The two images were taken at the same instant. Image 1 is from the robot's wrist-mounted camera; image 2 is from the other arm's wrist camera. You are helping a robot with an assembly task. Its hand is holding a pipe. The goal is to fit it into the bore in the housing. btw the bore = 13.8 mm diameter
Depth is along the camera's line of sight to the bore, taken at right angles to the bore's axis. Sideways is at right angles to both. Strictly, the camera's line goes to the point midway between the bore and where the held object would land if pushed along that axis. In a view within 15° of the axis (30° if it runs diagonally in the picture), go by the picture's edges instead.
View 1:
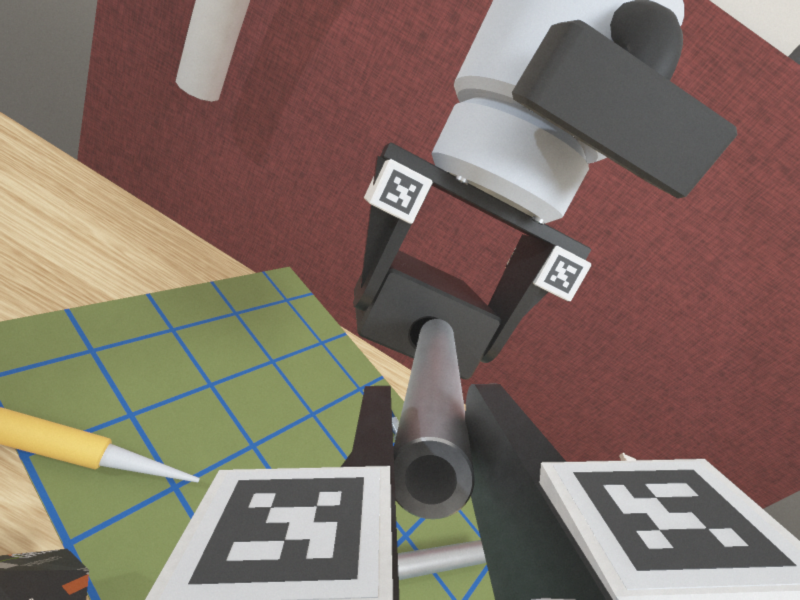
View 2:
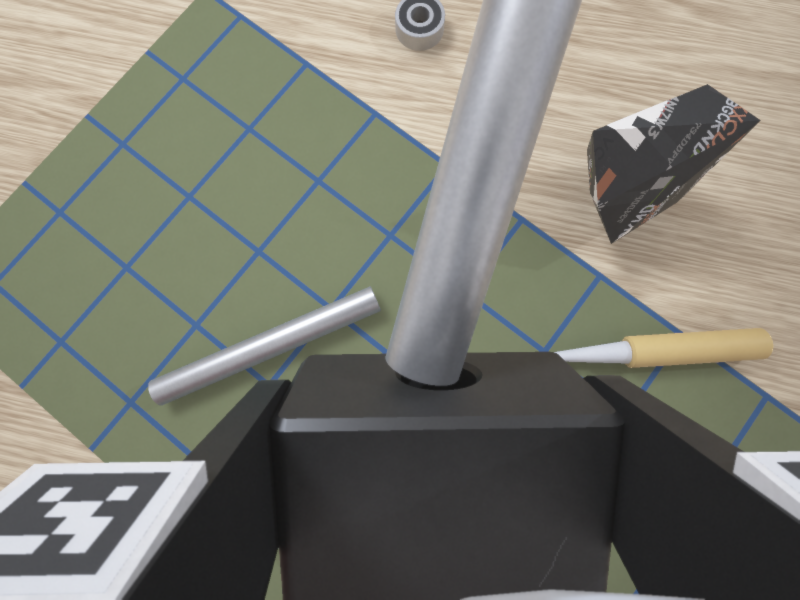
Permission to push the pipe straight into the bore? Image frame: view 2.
Not yet. Tilt the pipe's rear end 15° to the left and 3° further from the camera, pivoting on its tip. Move the pipe 2.9 mm to the right and 1.9 mm further from the camera. Then guide it straight in.

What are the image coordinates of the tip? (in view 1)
(436, 335)

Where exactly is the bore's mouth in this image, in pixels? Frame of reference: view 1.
(427, 334)

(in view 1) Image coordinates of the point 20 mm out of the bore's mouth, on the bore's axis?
(436, 354)

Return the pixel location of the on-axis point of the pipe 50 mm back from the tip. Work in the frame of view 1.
(435, 367)

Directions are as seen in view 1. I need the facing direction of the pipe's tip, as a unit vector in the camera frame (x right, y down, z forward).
[0.08, -0.12, 0.99]

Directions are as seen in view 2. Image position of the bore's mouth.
(438, 372)

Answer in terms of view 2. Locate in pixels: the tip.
(422, 366)

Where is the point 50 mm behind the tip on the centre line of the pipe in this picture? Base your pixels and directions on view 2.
(512, 66)

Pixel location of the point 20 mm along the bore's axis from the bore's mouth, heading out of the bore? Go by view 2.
(439, 263)

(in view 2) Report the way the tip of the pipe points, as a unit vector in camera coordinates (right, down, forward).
[-0.25, 0.93, 0.28]

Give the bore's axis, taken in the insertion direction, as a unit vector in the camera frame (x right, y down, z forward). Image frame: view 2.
[0.01, 0.97, 0.22]

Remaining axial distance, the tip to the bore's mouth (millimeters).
2.0 mm

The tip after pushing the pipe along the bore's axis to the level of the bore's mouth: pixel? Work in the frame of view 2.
(422, 376)

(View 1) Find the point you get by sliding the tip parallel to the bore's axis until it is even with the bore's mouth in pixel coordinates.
(435, 333)

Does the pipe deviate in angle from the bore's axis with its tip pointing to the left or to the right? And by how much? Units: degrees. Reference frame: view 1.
right, 6°
